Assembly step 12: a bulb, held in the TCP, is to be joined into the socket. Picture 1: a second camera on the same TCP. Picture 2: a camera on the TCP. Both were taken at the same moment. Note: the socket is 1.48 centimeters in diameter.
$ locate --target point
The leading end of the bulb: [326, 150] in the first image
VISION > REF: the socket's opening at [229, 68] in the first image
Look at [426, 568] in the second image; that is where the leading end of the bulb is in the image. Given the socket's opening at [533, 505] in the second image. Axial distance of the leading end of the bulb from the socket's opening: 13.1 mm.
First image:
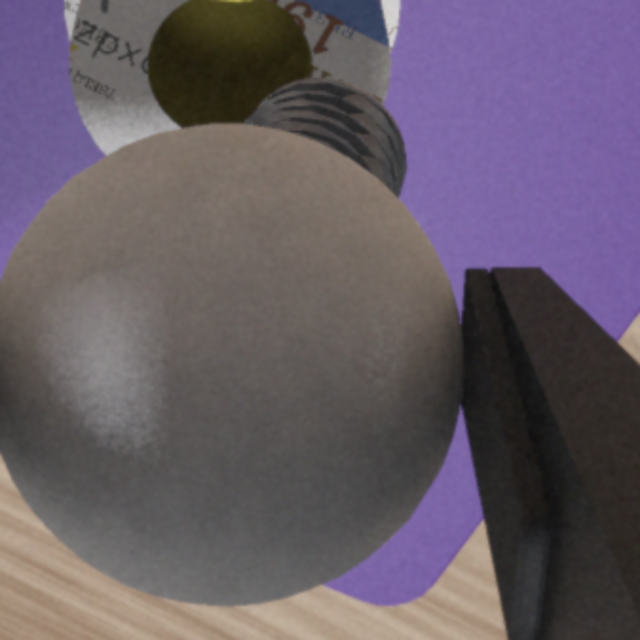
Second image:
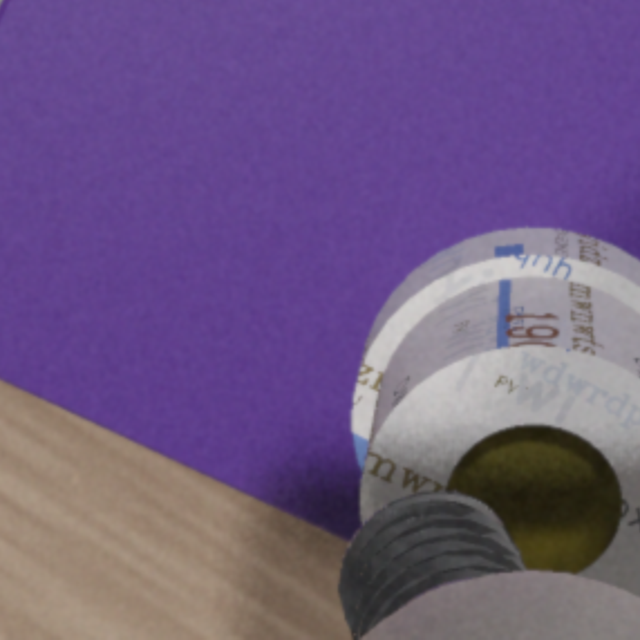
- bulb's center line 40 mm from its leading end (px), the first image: [190, 431]
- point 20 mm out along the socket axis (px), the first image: [226, 169]
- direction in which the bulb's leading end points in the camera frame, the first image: [0.25, -0.45, 0.86]
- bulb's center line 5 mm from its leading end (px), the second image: [439, 603]
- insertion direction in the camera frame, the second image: [0.00, -0.28, 0.96]
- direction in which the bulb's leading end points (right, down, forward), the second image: [-0.25, -0.27, 0.93]
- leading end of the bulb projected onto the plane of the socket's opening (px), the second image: [434, 485]
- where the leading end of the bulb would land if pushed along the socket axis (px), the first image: [320, 86]
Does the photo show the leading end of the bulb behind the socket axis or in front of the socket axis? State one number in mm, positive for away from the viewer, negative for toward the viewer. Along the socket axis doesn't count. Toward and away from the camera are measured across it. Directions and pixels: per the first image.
2.1
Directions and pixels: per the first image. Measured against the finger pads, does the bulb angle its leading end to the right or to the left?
right
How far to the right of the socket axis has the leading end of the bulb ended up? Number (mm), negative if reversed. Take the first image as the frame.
8.1
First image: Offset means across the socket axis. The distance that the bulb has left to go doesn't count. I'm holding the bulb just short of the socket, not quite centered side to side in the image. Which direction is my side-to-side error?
Rightward.
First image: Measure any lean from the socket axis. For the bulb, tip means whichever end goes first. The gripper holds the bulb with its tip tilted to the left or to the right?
The tip is tilted to the right.
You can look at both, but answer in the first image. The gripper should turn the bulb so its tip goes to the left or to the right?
So the tip goes to the left.
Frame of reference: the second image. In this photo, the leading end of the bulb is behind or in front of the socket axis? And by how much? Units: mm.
in front, 1.4 mm
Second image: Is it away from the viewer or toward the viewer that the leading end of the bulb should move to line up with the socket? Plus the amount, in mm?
away, 1.4 mm
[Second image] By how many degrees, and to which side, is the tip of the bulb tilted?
14° to the left
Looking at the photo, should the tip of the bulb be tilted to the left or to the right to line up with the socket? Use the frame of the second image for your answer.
To the right.
